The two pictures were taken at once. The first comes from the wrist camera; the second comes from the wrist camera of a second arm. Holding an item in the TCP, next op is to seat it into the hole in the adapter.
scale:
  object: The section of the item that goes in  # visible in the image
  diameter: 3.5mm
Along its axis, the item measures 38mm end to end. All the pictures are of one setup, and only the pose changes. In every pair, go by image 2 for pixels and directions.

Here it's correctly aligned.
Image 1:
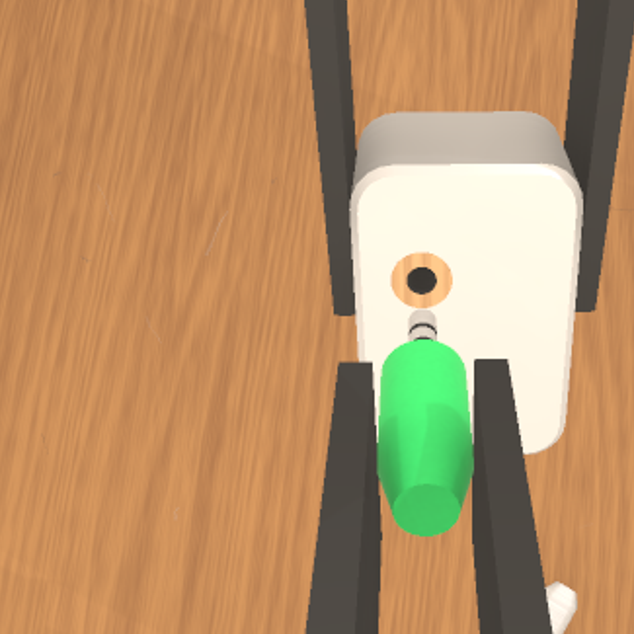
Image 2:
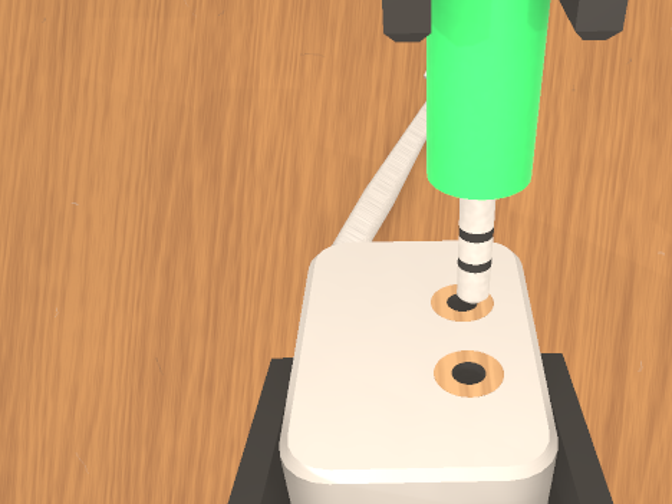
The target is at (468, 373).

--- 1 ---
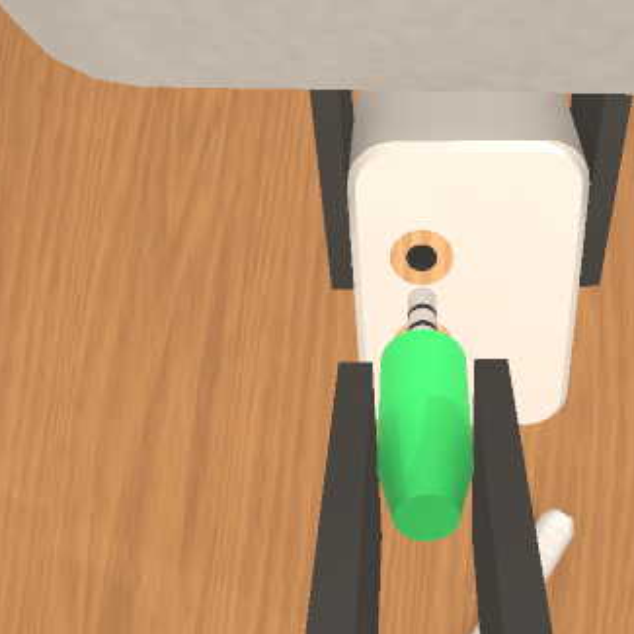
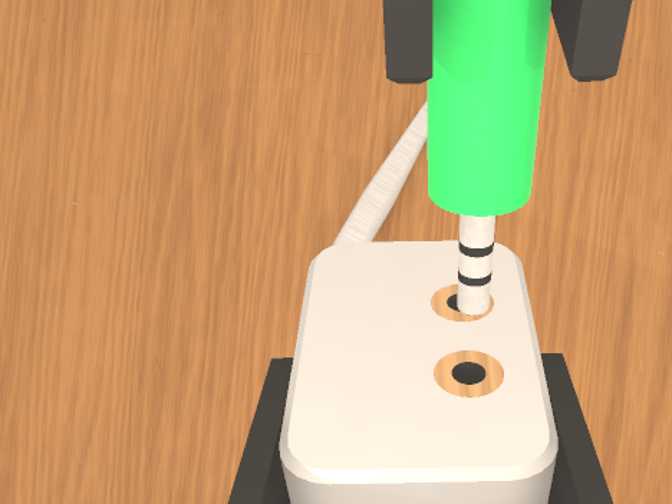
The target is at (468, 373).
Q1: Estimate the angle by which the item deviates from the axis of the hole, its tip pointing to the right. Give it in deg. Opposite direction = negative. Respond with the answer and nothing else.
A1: 0
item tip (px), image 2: (472, 309)

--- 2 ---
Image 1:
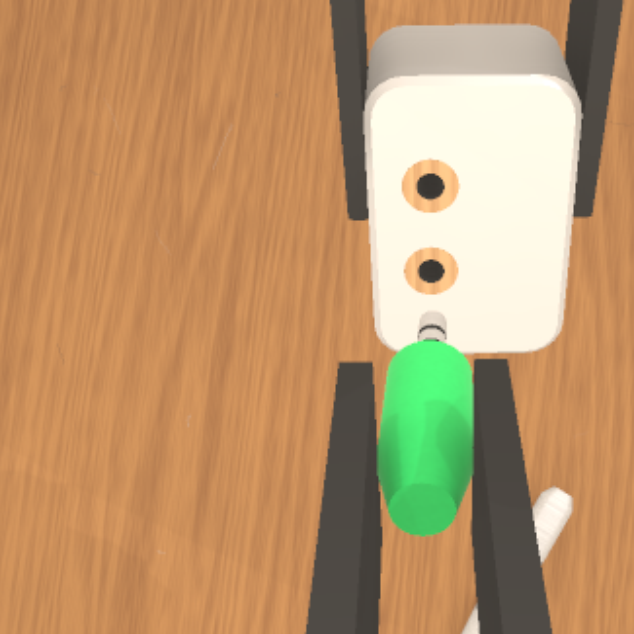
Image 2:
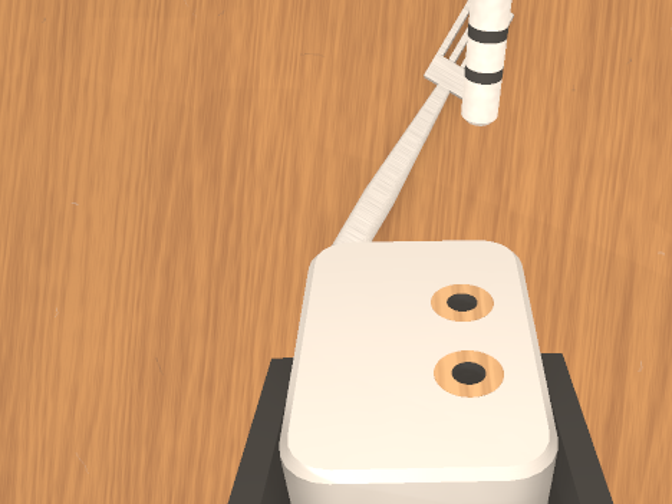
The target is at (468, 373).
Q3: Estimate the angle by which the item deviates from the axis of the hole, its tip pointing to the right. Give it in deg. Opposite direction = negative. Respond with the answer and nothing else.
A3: -3
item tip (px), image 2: (478, 119)

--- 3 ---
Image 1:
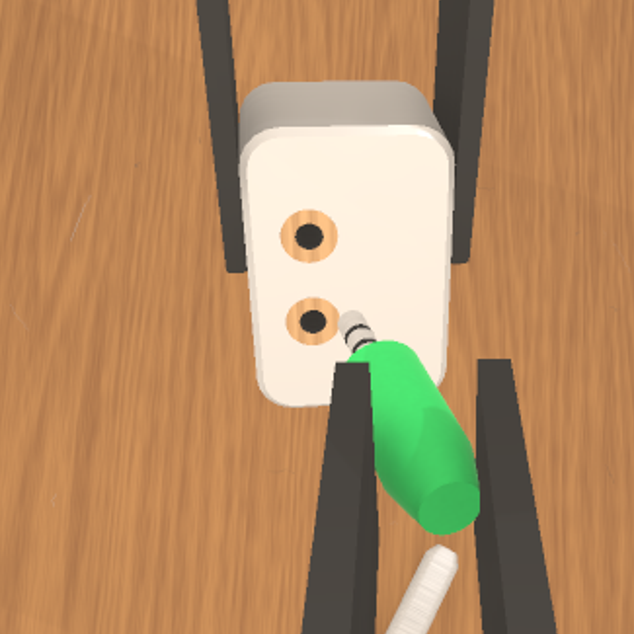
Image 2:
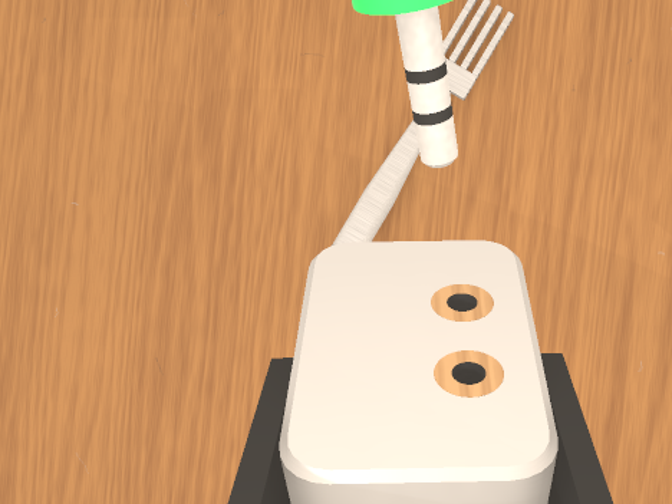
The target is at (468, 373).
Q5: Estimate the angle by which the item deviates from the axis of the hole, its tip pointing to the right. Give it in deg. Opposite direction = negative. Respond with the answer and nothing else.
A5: 9
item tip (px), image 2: (440, 161)

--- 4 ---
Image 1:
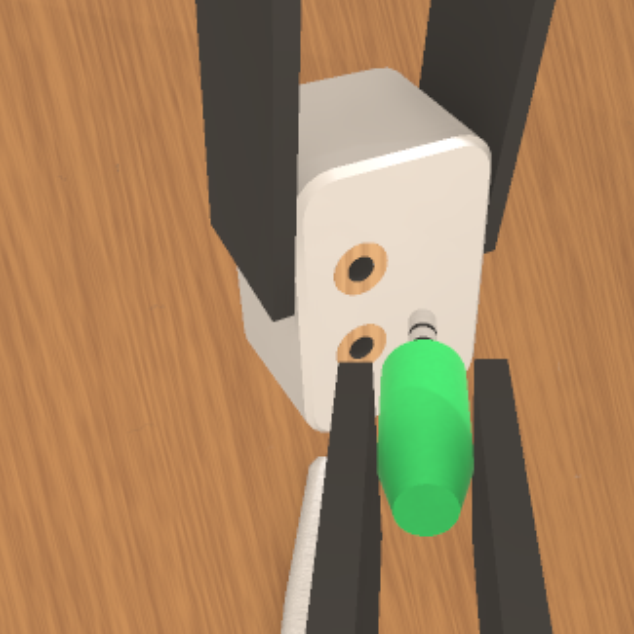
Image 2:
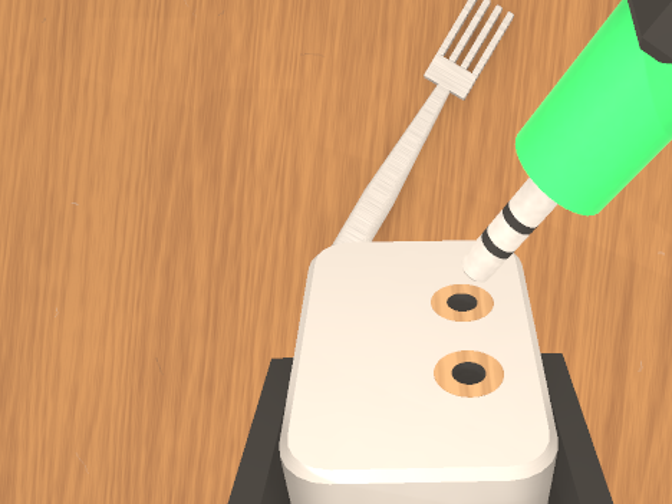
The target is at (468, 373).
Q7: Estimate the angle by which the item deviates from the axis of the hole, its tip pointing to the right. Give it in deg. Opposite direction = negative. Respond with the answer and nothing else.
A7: -31
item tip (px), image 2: (472, 271)

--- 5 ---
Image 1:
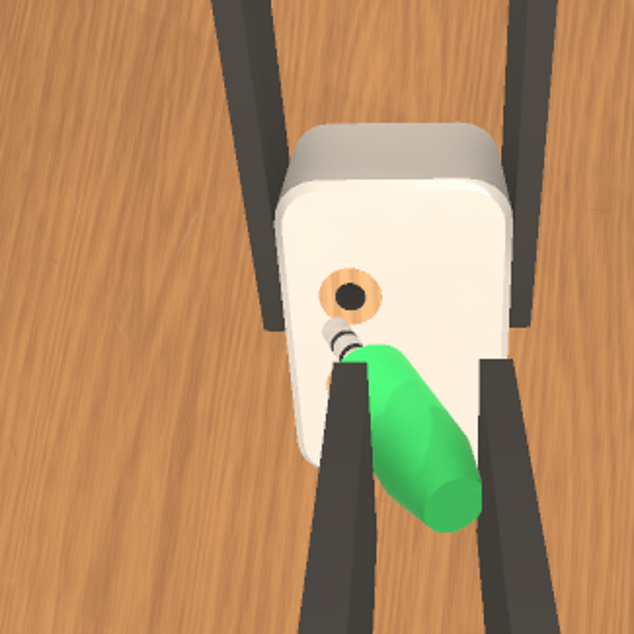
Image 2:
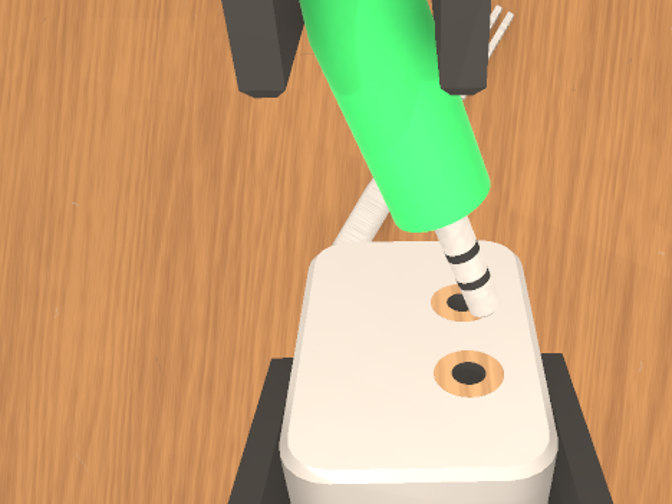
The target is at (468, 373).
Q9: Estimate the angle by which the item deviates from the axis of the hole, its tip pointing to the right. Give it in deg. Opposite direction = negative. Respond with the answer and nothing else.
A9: 21
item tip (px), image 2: (486, 309)
